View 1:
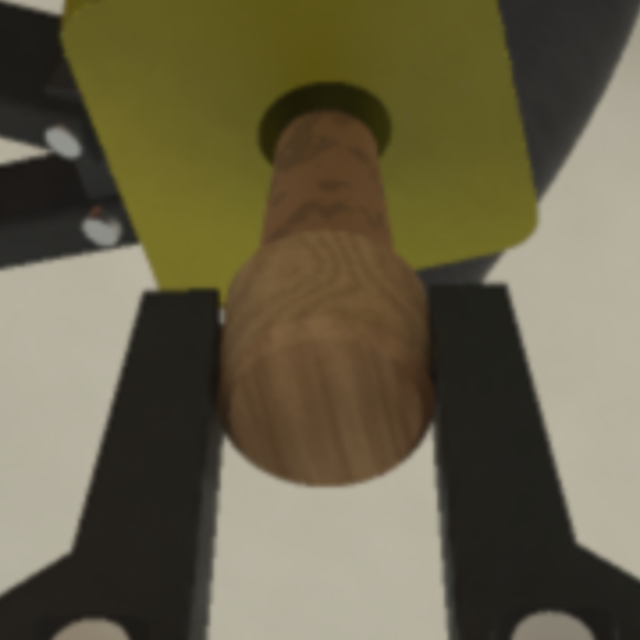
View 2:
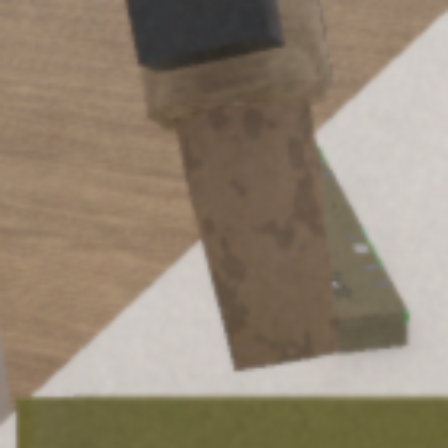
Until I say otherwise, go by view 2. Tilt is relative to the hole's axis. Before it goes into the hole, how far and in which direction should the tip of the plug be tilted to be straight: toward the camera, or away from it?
3° toward the camera

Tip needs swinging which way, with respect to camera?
Toward the camera.

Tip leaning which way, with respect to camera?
Away from the camera.

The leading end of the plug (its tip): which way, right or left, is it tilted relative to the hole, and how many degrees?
Right, 10°
